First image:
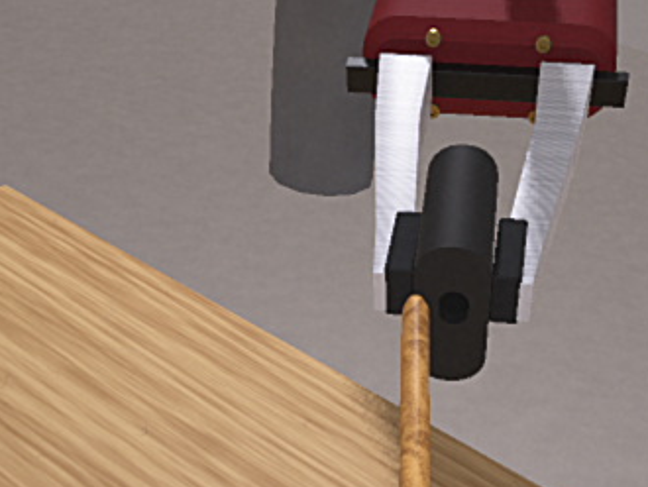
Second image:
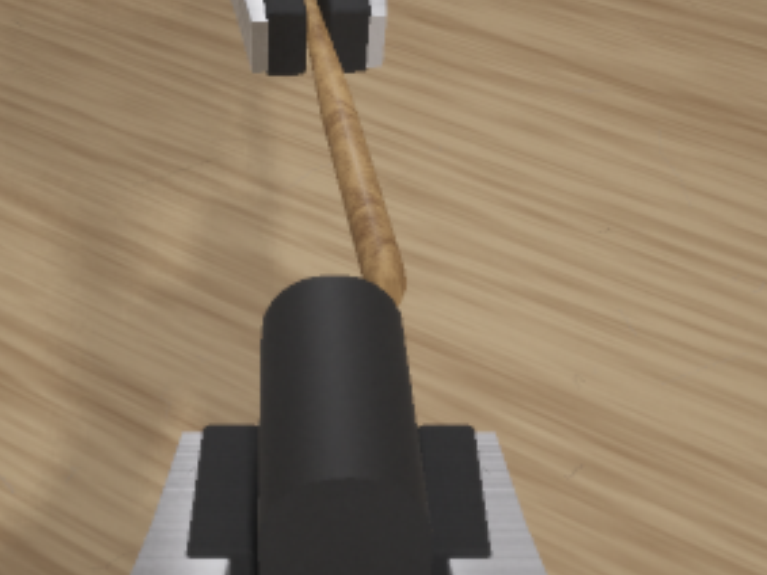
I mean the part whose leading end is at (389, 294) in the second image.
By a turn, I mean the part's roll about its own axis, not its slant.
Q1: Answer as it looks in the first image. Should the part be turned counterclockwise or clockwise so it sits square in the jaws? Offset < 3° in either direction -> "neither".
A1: counterclockwise
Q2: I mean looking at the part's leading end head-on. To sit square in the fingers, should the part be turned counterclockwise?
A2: no
